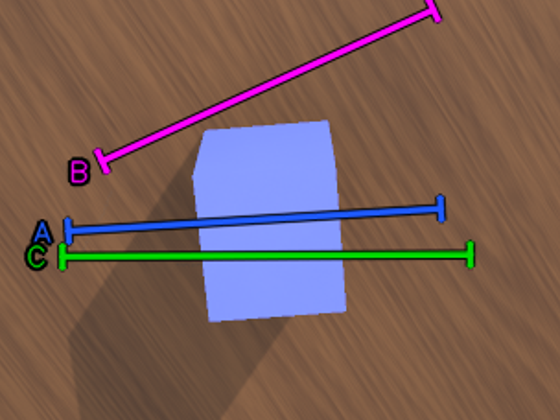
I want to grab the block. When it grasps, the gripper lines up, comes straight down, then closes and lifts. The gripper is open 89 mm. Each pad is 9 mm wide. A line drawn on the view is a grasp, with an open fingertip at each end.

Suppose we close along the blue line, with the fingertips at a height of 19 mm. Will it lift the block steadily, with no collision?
Yes.
